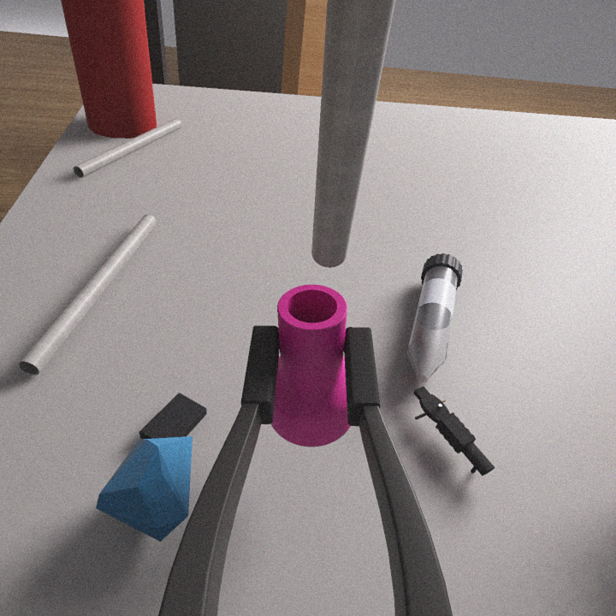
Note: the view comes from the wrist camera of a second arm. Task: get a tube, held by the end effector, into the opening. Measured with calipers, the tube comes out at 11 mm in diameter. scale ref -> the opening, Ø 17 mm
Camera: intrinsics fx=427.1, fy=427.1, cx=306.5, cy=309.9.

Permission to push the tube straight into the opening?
Not yet. Swing the tube's tail end 2° left and 21° away from the camera, pivoting on its tip. Shift the tube 5.0 mm left and 2.6 mm towards the camera. Then push it straight in.
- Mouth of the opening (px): (312, 305)
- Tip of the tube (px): (329, 252)
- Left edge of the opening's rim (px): (287, 305)
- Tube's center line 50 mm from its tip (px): (346, 115)
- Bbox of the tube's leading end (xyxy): [311, 238, 346, 267]
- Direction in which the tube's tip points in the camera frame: [-0.03, 0.45, 0.89]
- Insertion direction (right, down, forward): [0.00, 0.74, 0.67]
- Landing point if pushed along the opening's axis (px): (327, 301)
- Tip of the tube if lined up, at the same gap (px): (312, 257)
